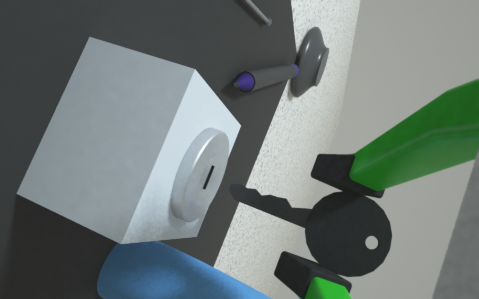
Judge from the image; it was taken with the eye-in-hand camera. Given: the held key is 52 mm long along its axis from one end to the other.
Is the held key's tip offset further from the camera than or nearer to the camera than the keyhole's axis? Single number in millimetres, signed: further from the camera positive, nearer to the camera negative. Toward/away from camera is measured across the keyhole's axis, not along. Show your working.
Tip at (230, 187), keyhole at (208, 177)
Gap along the axis ≈ 3.6 mm
Pushed straight in, it lands at (221, 183)
Its miss has a component of 13.8 px further from the camera
Scale that way ≈ 0.96 px/mm
Offset = 13.8 / 0.96 = 14.4 mm
=> +14.4

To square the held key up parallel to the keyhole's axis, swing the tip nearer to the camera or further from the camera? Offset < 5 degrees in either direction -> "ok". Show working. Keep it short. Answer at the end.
If it were straight, the held key would be seen about 75° from end-on
It's seen about 75° from end-on
Its tail end leans 75 - 75 = 0°
=> ok

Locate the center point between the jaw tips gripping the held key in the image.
(314, 220)

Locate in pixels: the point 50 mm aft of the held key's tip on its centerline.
(383, 247)

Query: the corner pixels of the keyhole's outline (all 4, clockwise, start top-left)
(211, 164), (214, 166), (205, 189), (202, 188)

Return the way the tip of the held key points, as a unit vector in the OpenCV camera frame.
[-0.91, -0.33, 0.27]

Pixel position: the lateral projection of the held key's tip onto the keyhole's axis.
(219, 181)

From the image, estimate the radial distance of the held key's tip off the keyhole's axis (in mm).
14.4 mm
